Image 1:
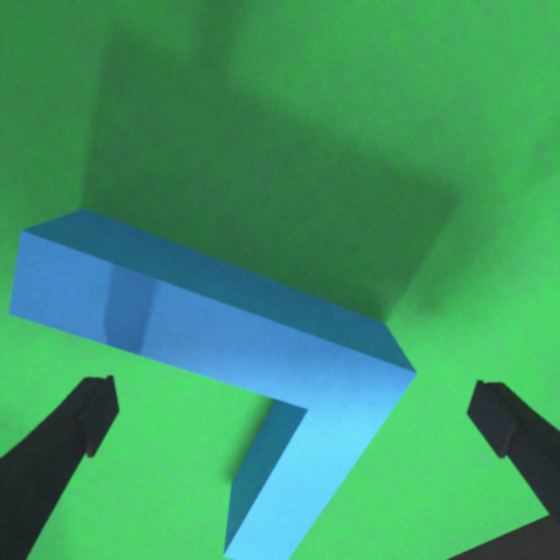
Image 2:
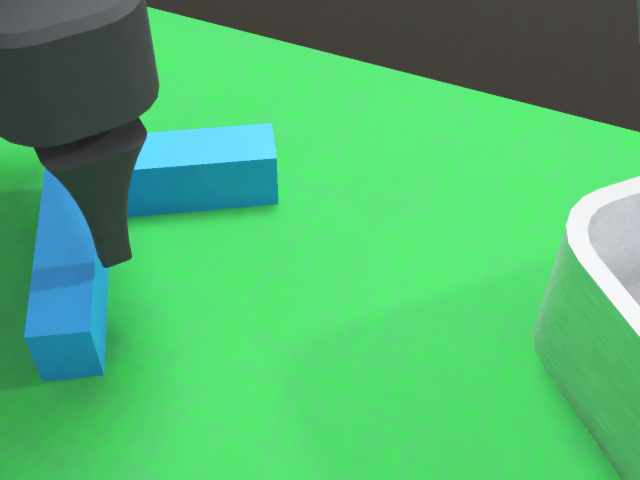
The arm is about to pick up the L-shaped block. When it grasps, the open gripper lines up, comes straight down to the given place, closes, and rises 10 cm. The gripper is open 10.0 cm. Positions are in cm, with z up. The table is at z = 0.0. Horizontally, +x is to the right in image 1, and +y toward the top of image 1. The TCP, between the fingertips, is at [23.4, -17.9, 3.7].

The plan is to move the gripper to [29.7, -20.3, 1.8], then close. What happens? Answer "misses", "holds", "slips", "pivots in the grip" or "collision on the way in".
collision on the way in
